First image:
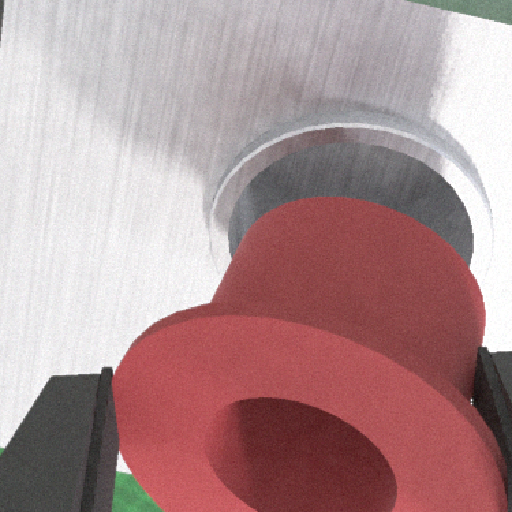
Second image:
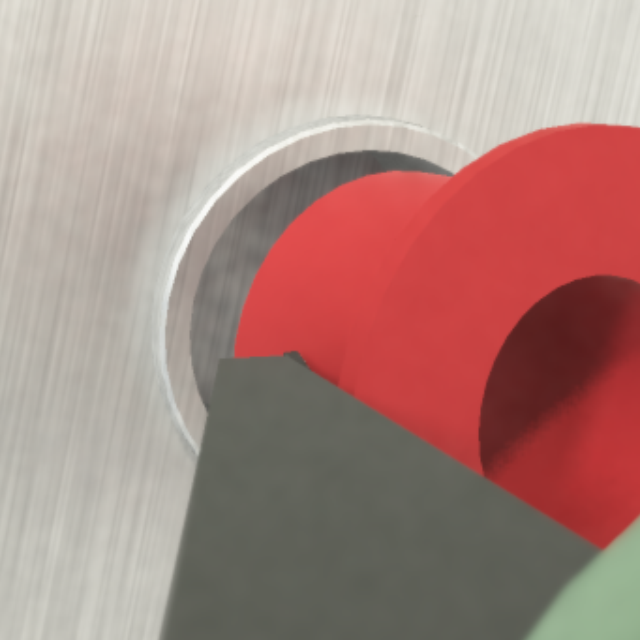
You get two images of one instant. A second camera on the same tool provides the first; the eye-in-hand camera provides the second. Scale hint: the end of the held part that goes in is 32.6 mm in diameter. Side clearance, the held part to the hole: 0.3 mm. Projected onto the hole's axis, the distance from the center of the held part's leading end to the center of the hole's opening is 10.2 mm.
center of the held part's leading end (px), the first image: (357, 298)
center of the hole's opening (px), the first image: (350, 244)
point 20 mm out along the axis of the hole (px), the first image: (345, 356)
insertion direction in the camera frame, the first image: [0.05, -0.46, 0.89]
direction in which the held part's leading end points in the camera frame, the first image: [0.27, -0.50, 0.82]
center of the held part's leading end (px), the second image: (393, 356)
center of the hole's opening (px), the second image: (360, 325)
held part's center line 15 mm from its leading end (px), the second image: (505, 390)
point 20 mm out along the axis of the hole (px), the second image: (454, 387)
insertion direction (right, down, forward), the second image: [-0.21, -0.15, 0.97]
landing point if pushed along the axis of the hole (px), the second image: (349, 326)
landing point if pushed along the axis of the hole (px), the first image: (358, 245)
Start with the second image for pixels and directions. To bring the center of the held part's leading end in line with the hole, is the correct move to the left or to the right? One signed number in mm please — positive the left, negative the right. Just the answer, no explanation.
-1.2
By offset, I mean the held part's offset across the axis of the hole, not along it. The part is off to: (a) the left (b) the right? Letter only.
a
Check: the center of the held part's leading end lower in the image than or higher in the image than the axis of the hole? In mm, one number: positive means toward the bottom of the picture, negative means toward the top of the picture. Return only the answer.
0.0
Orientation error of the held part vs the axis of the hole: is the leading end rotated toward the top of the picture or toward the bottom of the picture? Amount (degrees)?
down, 4°
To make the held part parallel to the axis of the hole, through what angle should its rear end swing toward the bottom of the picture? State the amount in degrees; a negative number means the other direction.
4
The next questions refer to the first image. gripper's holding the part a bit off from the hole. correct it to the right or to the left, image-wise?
to the left
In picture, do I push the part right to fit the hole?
No
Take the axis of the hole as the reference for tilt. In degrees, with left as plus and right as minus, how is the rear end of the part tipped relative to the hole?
+13°
